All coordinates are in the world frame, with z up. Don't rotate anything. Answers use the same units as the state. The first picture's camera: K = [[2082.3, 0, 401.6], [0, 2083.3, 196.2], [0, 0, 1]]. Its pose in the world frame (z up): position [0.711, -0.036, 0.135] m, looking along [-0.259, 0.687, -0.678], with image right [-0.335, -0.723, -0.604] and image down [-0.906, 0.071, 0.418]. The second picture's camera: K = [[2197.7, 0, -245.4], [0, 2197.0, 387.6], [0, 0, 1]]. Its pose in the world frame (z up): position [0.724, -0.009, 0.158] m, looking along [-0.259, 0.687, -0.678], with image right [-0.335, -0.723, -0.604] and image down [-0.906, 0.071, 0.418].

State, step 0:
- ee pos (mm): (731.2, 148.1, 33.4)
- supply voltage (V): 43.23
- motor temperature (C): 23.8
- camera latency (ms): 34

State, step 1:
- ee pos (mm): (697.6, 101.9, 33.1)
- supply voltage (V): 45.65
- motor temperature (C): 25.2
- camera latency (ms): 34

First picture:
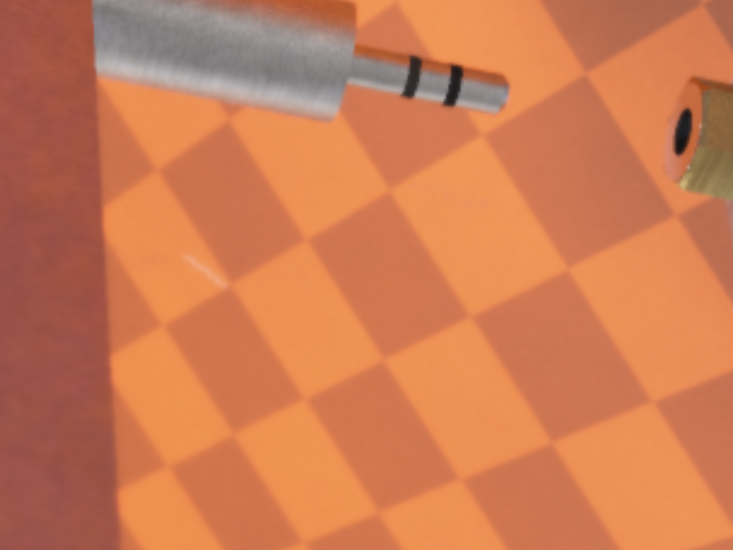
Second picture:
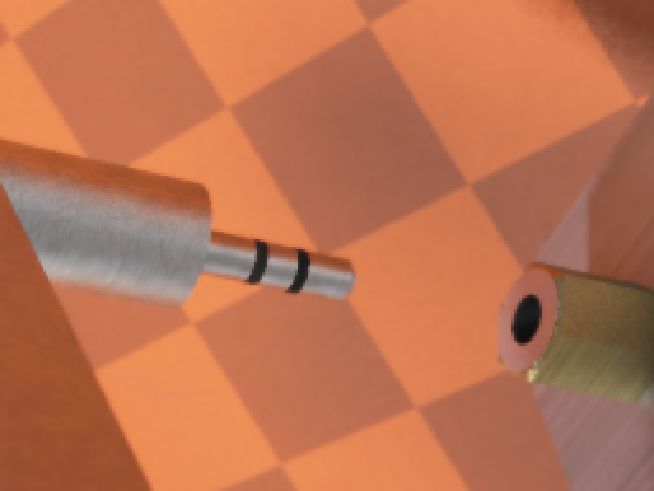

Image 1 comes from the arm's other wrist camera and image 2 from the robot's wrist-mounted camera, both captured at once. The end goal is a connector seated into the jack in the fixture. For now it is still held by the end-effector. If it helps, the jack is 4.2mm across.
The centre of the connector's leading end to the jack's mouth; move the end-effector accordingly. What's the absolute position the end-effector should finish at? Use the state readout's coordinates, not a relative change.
(689.1, 93.4, 22.9)

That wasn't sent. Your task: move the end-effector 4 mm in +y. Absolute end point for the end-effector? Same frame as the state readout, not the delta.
(697.6, 105.9, 33.1)

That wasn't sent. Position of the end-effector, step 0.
(731.2, 148.1, 33.4)
